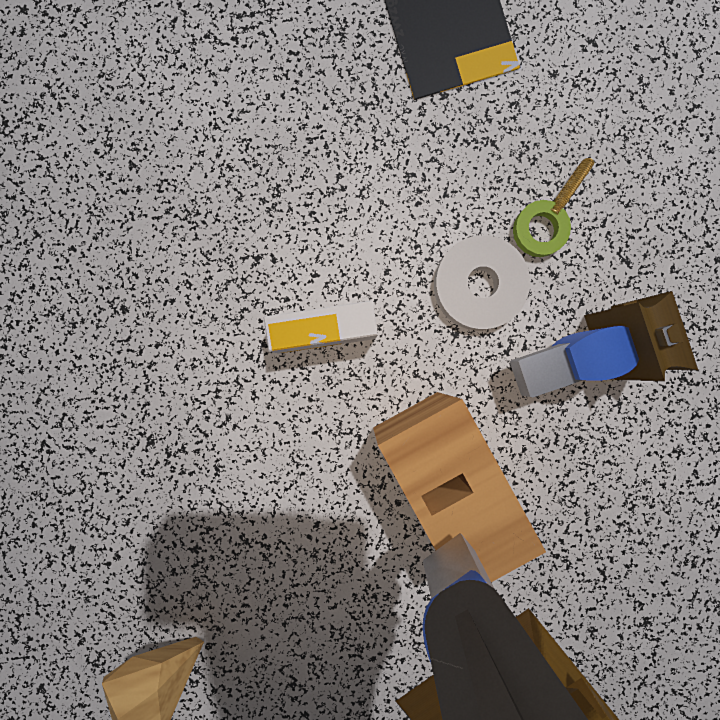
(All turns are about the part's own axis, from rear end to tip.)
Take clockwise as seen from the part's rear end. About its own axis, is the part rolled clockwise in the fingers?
no

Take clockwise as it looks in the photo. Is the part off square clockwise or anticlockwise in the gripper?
anticlockwise

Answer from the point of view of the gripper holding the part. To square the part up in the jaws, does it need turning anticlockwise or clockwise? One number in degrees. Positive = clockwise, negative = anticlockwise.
10.4
